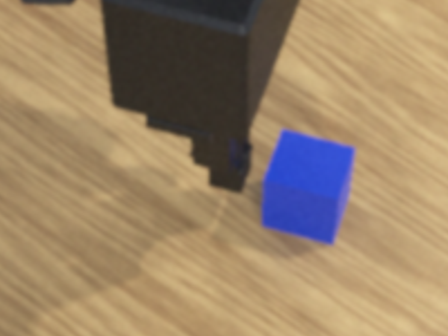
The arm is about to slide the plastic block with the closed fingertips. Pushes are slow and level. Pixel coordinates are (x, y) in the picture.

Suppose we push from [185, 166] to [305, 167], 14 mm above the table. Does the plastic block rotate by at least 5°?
Yes
